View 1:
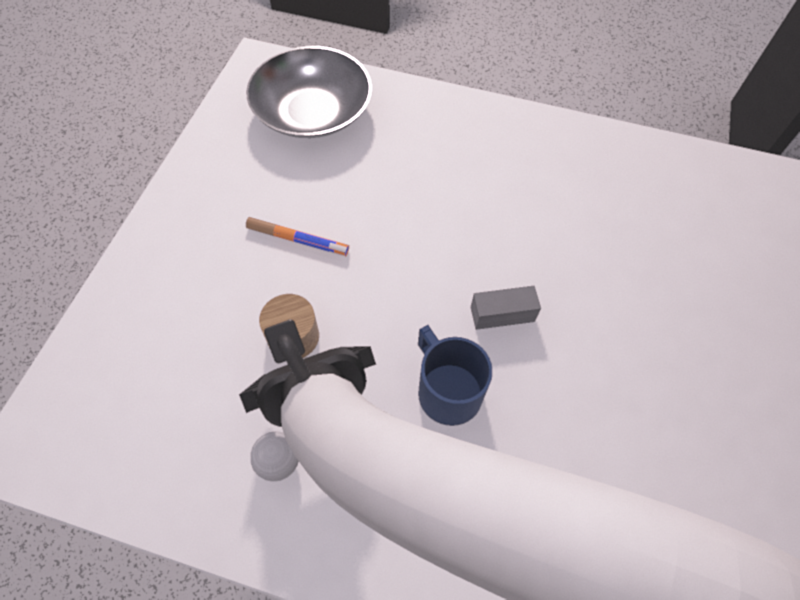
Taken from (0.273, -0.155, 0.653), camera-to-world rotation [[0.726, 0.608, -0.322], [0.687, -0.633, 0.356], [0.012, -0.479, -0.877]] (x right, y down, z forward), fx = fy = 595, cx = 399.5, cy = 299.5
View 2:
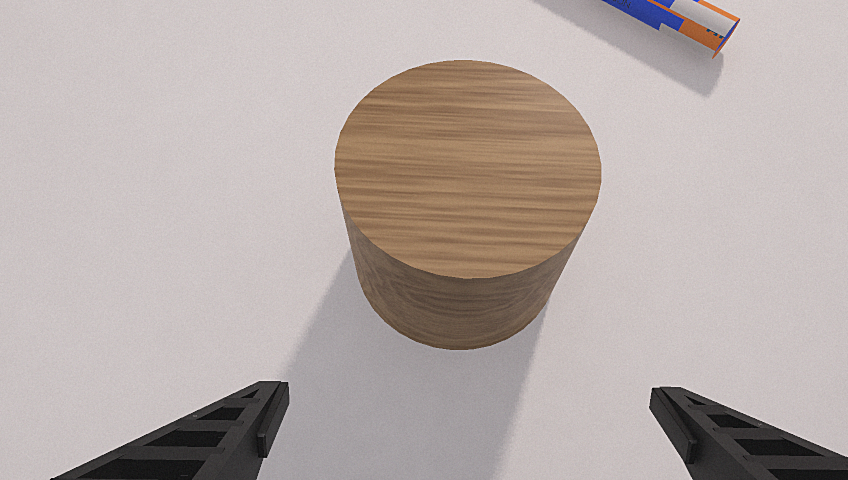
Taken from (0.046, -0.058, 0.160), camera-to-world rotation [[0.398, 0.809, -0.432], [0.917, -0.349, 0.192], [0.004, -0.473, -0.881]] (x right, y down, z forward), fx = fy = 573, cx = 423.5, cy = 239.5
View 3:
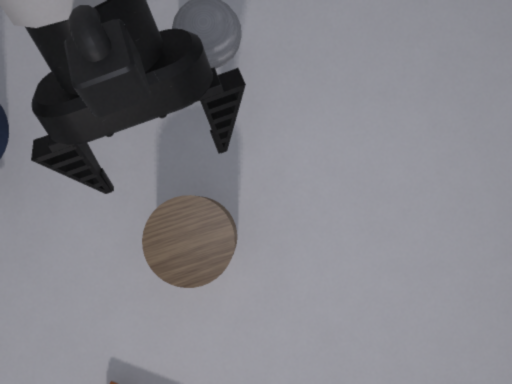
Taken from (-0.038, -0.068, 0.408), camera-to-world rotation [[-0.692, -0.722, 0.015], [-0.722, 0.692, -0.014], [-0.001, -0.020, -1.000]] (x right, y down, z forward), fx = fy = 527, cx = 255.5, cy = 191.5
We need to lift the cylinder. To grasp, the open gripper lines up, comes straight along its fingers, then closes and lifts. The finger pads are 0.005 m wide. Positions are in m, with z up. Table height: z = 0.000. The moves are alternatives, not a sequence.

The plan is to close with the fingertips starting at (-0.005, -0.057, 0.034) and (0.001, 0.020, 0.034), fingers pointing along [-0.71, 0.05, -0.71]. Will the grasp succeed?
No.

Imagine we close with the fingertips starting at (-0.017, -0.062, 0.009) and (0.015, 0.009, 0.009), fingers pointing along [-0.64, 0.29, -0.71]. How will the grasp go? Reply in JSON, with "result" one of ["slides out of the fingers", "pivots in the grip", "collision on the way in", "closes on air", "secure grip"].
{"result": "slides out of the fingers"}

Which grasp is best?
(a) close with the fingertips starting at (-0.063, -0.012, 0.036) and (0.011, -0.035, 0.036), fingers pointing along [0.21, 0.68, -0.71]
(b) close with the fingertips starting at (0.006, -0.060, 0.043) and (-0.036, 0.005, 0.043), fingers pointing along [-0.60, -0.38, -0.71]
(a)

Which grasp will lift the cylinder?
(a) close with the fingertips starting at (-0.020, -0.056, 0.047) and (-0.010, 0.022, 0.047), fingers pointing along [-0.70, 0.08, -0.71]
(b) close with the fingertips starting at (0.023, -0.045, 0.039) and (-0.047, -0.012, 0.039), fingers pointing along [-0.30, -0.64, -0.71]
(a)
